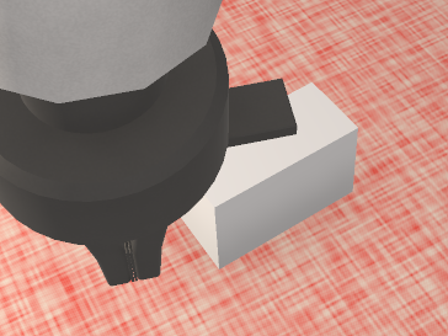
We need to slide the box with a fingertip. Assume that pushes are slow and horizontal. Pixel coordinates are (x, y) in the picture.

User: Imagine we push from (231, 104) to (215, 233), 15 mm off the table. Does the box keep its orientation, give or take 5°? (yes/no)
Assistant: no
